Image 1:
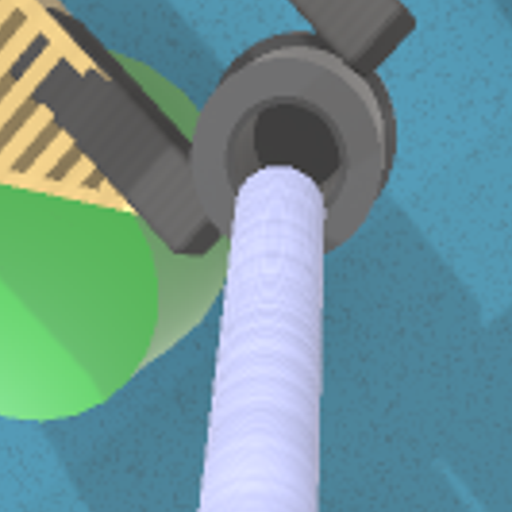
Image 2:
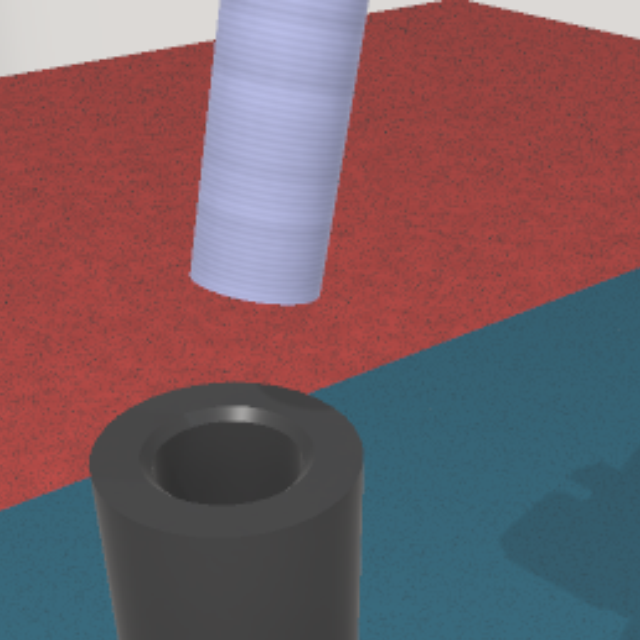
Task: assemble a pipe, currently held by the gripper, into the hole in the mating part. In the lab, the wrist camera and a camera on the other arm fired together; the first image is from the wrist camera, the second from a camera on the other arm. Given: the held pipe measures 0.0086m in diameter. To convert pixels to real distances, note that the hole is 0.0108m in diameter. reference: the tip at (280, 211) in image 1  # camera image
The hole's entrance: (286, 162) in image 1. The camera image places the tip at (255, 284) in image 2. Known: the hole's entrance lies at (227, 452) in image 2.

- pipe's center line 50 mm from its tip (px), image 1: (261, 474)
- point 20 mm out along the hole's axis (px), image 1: (273, 183)
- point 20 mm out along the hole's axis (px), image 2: (207, 171)
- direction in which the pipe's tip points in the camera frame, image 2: [-0.17, 0.85, 0.49]
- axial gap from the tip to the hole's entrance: 11.7 mm
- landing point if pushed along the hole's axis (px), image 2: (261, 434)
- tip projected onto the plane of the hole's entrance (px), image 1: (287, 196)
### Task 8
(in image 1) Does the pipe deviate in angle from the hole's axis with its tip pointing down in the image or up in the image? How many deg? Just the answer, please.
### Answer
up, 15°
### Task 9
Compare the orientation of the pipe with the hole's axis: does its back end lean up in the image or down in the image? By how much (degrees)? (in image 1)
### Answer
down, 15°
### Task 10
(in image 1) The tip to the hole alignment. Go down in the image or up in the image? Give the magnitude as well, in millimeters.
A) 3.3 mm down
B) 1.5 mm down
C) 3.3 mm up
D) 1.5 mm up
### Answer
C
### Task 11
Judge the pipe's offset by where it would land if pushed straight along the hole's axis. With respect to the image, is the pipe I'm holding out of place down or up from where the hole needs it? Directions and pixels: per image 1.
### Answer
down
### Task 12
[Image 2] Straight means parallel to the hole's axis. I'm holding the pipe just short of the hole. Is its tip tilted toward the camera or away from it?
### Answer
Toward the camera.
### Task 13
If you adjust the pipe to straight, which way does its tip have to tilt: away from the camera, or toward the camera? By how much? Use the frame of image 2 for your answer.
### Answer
Away from the camera, 11 degrees
